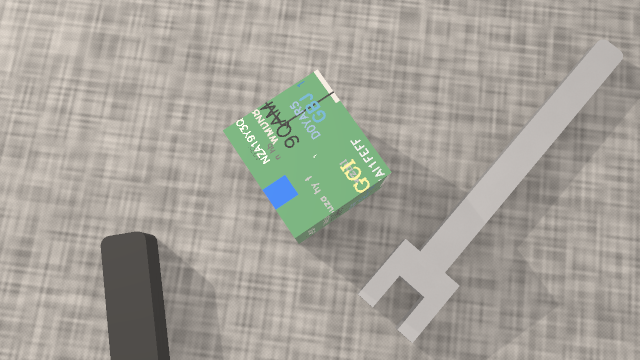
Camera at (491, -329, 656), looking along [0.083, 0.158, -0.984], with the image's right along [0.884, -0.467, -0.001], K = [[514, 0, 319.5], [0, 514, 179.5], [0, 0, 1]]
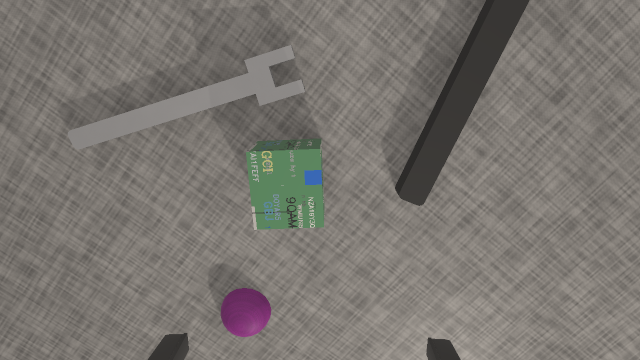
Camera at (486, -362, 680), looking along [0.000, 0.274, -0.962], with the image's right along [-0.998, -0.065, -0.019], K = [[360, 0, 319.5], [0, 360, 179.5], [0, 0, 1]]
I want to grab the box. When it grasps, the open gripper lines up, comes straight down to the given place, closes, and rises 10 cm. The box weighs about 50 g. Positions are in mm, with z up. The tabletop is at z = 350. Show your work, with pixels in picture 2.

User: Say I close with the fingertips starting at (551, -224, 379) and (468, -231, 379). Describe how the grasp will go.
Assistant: Open fingertips: (244, 230) and (336, 229)
Their height above the table: 29 mm
Way in: clear.
Between the pads: nothing. They close 6 mm to the side of it.
Answer: The fingers miss it, and close on air.
